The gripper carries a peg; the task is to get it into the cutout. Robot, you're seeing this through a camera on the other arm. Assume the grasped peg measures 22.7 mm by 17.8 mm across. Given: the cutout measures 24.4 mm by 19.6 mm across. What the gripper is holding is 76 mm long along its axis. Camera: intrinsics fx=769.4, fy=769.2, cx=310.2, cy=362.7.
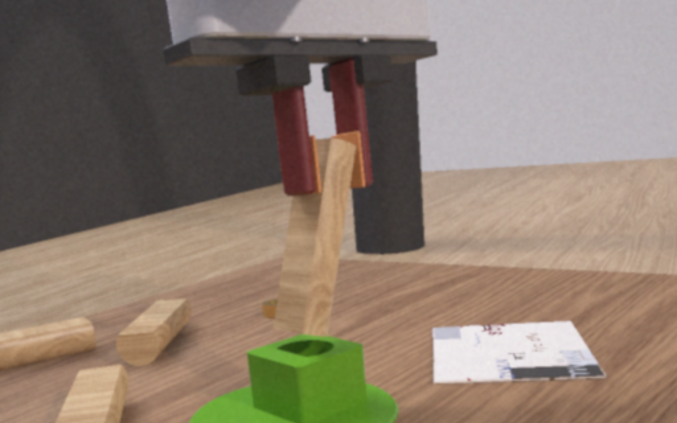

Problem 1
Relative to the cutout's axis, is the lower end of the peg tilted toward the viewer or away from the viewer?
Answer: Toward
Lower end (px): (299, 332)
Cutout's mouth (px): (304, 348)
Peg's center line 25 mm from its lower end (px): (308, 271)
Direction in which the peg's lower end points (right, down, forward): [-0.15, 0.99, 0.08]
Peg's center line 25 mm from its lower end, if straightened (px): (293, 271)
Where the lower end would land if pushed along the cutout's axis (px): (301, 348)
